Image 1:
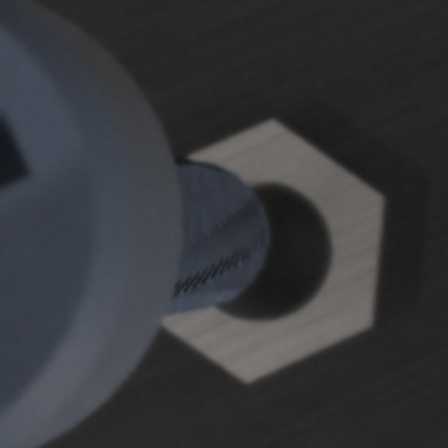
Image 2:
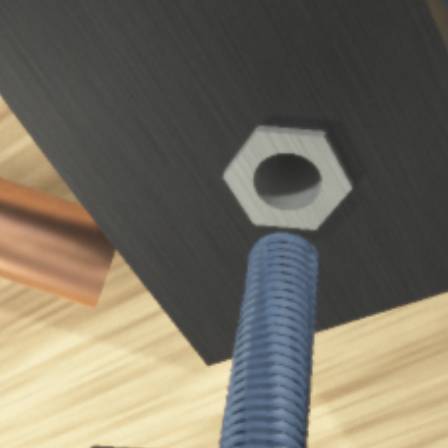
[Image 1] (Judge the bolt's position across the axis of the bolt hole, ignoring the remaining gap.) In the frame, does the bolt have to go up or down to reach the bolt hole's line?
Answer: It has to go down in the frame.

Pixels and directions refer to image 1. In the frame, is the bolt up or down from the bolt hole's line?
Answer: It's up from the line in the frame.

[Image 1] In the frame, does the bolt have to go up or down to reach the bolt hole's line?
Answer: It has to go down in the frame.
